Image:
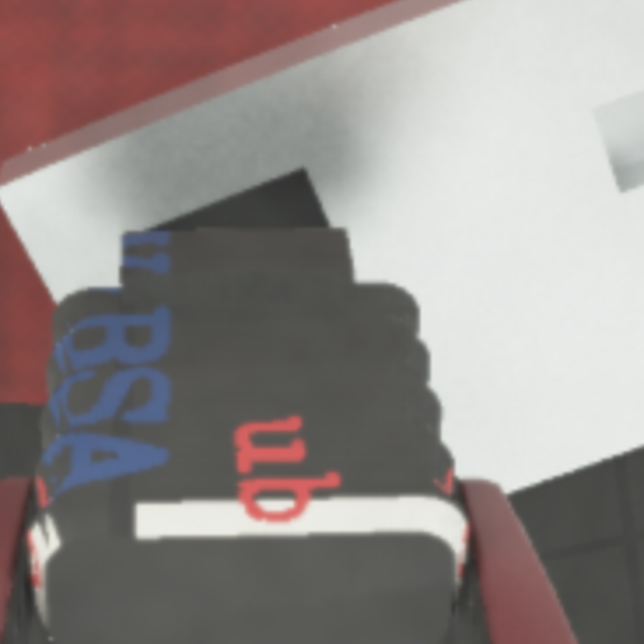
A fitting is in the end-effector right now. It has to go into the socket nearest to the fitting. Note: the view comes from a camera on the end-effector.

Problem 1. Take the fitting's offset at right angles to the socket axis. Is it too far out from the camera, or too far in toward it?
Too far in toward the camera, 6.6 mm.

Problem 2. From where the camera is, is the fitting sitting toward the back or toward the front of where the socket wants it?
front

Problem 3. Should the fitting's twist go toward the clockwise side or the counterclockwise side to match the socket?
counterclockwise

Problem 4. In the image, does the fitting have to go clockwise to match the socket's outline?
No.

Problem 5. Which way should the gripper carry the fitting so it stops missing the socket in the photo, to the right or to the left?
It should carry it to the right.

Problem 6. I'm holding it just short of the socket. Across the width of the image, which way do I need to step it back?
To the right.

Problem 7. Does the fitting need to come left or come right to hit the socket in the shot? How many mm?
Right, 2.0 mm

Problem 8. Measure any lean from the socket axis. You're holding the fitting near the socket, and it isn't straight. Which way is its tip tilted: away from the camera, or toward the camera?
toward

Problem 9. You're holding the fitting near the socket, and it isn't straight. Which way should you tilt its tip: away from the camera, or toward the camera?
away

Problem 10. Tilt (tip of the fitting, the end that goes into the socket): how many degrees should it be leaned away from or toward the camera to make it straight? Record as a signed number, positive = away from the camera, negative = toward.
5°
